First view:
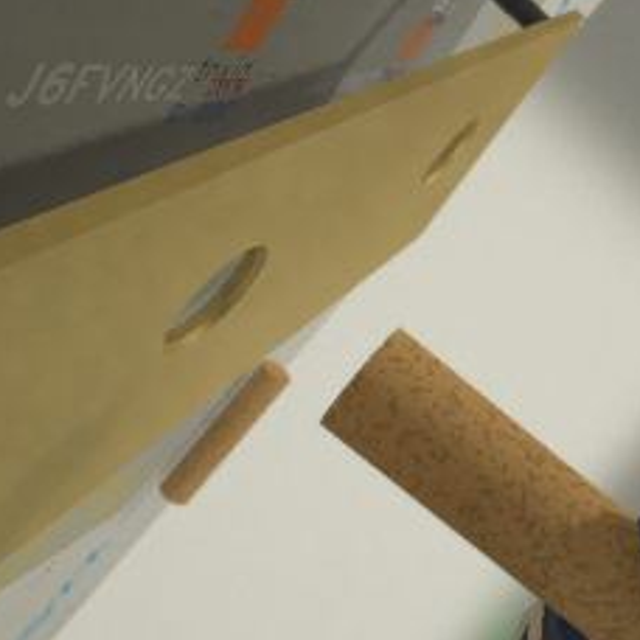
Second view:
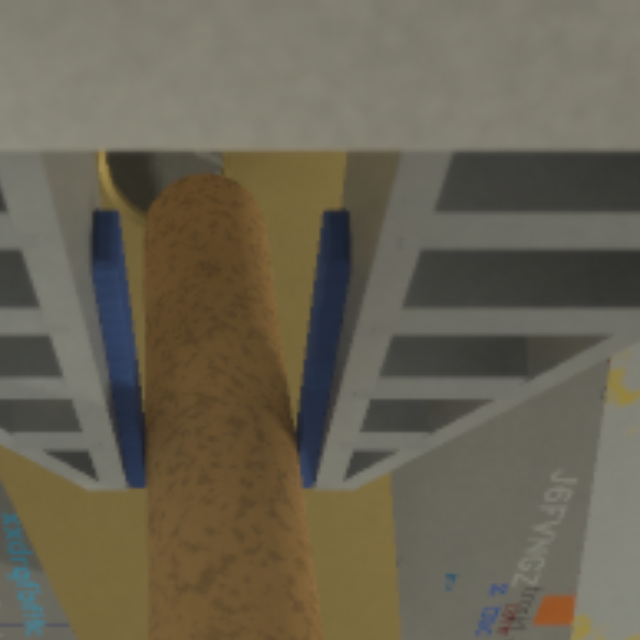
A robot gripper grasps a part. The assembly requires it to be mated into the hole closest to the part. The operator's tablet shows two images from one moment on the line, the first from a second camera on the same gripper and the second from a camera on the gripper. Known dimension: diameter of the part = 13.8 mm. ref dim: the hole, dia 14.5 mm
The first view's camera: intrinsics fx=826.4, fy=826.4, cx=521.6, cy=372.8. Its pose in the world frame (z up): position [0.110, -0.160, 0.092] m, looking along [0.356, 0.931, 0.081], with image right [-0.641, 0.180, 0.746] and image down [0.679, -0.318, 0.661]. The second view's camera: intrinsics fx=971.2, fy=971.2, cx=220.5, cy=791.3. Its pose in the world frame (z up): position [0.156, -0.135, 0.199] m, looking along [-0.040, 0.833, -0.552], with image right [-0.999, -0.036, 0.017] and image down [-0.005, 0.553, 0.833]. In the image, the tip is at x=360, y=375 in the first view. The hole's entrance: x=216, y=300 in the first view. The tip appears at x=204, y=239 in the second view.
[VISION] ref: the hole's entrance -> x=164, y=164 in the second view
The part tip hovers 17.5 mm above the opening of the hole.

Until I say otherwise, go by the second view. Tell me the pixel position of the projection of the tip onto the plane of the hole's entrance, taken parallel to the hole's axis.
x=203, y=165
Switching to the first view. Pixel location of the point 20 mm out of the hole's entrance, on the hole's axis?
x=353, y=418
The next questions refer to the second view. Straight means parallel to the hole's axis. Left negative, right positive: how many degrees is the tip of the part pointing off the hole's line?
-2°
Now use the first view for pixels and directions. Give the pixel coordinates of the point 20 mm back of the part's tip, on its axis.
x=499, y=487
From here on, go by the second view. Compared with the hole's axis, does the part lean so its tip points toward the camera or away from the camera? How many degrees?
1 degree toward
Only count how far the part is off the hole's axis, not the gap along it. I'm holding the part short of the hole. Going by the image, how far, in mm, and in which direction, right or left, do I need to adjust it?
5 mm, left
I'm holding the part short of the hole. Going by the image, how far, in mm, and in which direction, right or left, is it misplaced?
5 mm, right
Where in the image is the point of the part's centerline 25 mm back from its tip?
x=215, y=374
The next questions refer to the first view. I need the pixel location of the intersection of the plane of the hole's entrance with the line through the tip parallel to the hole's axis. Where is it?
x=238, y=269
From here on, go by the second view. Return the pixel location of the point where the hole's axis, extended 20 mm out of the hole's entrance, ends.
x=162, y=250
